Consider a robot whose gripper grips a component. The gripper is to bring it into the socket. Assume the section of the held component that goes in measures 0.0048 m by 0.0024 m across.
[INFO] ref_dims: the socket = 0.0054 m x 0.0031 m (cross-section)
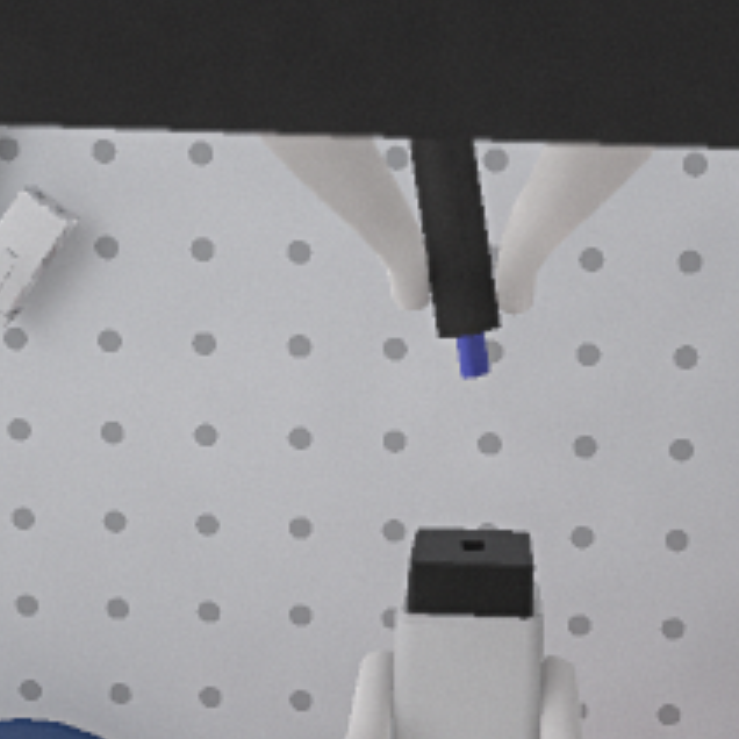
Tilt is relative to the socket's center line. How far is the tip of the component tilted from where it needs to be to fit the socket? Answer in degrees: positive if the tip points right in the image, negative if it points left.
+10°
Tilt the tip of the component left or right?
Left
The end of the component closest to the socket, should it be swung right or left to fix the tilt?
It should be swung left.
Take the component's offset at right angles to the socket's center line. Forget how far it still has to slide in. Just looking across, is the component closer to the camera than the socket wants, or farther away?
closer
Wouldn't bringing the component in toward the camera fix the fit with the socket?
No
